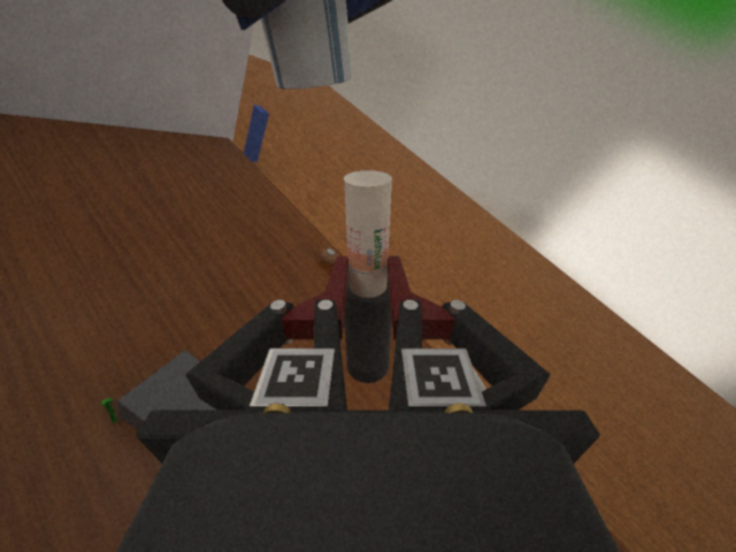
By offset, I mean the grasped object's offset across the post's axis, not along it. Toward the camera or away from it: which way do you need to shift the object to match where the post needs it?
Away
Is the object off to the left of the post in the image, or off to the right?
It's off to the left.
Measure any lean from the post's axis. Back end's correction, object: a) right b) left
a
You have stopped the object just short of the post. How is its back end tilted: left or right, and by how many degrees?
Left, 5°
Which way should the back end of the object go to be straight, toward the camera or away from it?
Away from the camera, by 3°.
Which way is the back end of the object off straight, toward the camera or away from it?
Toward the camera, by 3°.
